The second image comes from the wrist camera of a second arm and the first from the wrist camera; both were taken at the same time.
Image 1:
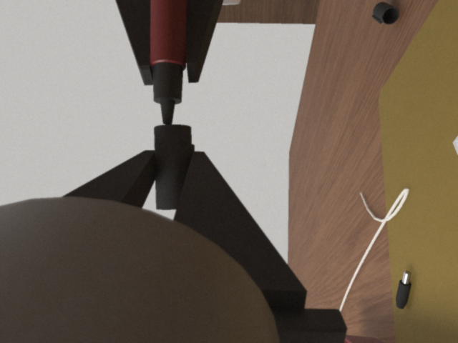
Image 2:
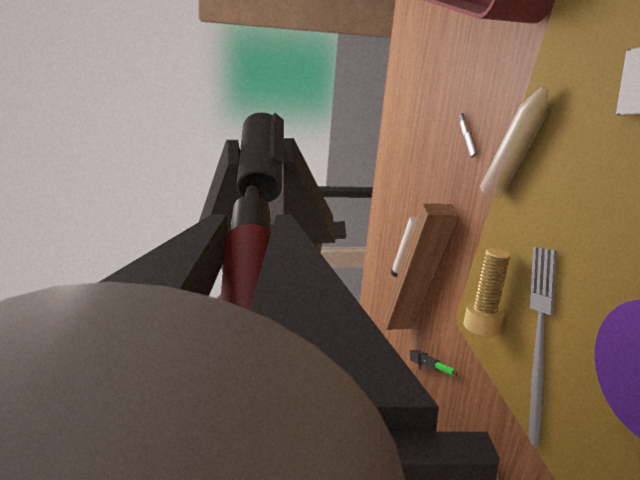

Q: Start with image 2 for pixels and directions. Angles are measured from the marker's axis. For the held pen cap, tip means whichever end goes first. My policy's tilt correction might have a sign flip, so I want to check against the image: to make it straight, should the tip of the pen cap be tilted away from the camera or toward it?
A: The tip should be tilted toward the camera.
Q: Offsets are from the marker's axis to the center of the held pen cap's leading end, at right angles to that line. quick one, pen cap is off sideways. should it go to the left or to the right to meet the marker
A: to the left
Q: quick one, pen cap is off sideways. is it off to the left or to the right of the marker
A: to the right
